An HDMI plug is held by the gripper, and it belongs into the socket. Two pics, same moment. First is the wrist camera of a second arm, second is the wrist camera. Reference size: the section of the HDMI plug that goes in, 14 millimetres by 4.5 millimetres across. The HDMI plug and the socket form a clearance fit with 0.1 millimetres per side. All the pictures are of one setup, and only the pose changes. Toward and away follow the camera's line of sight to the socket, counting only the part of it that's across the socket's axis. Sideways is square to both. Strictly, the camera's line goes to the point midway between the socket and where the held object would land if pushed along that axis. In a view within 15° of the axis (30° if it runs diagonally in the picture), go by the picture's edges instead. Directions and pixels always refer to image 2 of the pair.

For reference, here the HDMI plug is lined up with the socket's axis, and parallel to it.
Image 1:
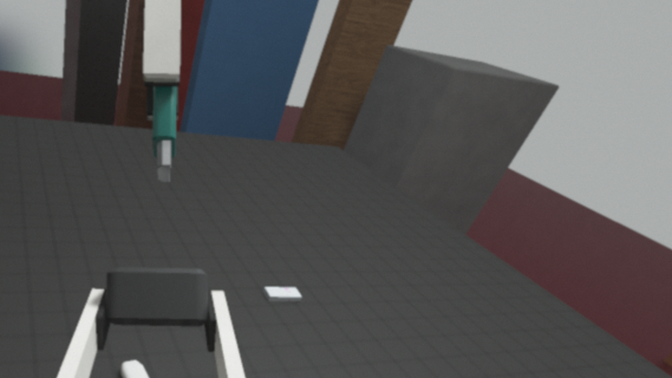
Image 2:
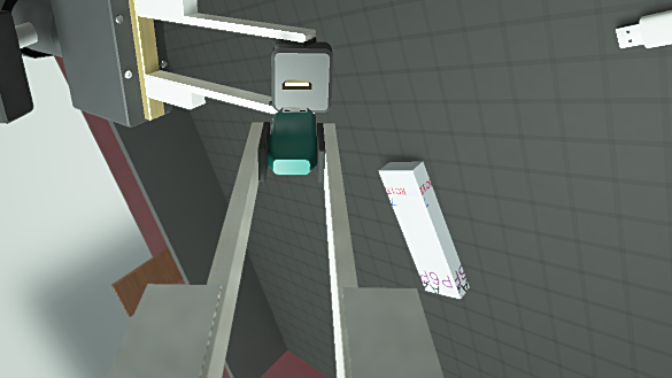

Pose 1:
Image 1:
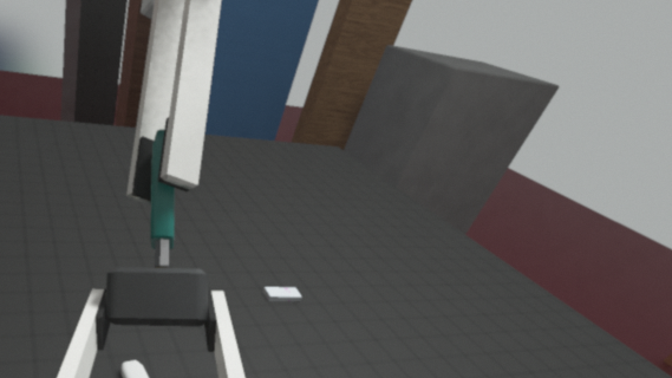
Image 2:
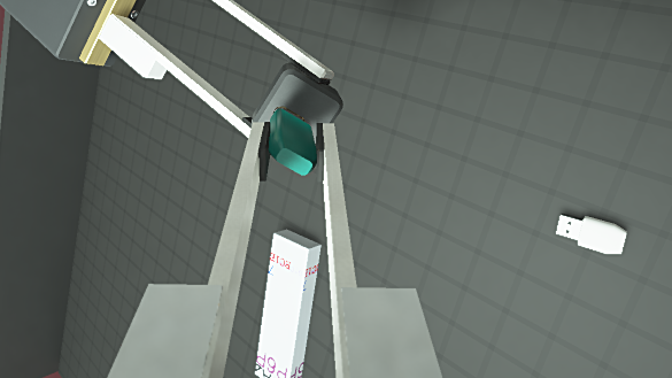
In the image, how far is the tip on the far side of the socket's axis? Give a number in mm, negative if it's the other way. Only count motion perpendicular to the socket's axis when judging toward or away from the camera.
0.0

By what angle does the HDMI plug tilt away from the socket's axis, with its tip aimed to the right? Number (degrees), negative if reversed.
0

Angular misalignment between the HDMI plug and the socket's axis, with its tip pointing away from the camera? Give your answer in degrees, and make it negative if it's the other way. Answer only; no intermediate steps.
0

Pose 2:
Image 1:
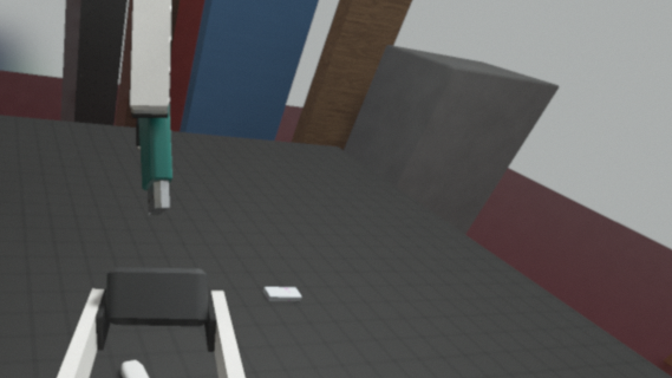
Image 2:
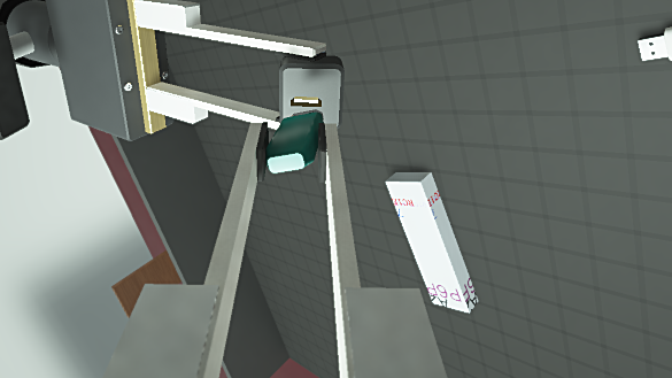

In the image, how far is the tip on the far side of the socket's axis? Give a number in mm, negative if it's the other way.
-1.7

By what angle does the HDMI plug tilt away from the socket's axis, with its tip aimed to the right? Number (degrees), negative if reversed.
8

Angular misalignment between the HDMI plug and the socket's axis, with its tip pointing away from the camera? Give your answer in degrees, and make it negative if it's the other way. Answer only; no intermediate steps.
4

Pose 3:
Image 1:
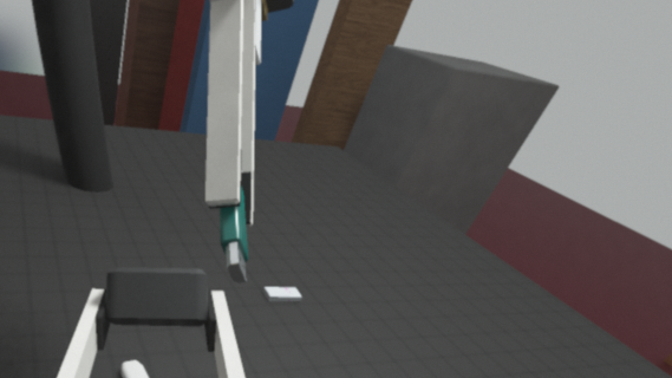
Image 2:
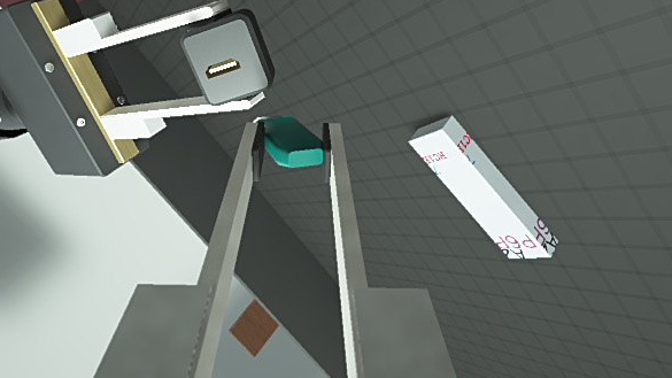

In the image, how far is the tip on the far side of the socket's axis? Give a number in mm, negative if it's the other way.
12.7

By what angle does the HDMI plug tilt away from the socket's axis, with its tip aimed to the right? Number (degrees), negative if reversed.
-15

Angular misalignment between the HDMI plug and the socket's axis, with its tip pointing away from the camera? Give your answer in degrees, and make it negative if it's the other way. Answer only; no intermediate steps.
14

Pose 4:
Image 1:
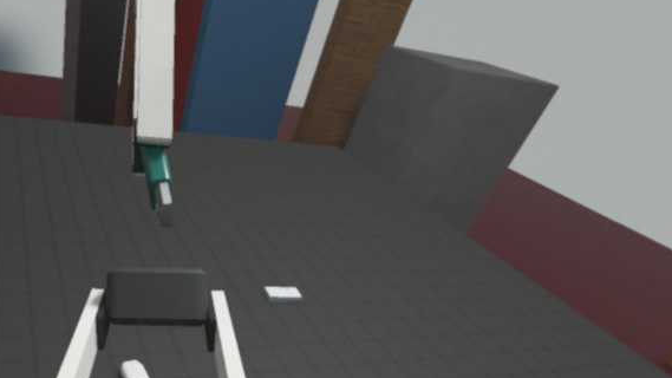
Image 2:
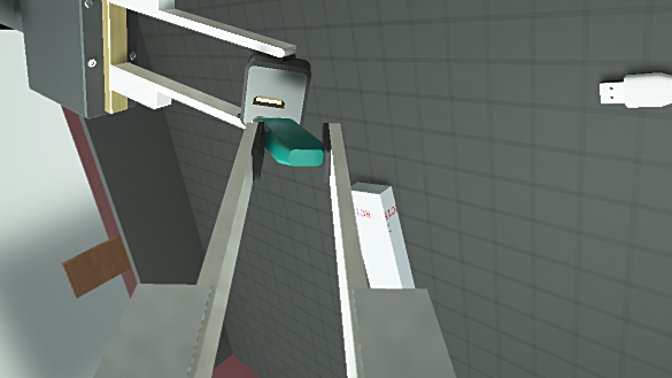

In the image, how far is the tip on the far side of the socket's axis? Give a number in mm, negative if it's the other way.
0.8

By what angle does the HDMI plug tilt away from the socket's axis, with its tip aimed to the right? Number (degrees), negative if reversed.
-17

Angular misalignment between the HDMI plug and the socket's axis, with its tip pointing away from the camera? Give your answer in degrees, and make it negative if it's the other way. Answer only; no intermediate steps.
12
